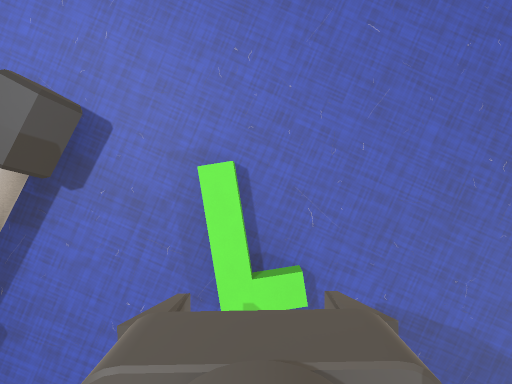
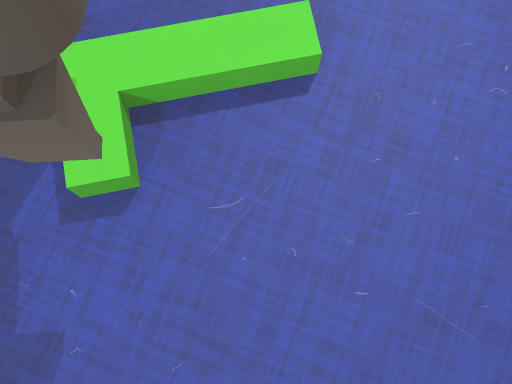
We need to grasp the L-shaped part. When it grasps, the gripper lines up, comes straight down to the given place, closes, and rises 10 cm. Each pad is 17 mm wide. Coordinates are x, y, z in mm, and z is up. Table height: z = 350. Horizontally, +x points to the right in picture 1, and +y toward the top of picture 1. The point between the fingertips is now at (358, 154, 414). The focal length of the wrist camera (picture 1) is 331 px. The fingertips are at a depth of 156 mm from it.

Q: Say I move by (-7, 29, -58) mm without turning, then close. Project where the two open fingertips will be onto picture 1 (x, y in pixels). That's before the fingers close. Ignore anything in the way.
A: (197, 231) and (295, 229)

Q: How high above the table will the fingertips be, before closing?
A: 7 mm

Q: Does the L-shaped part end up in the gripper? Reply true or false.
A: true
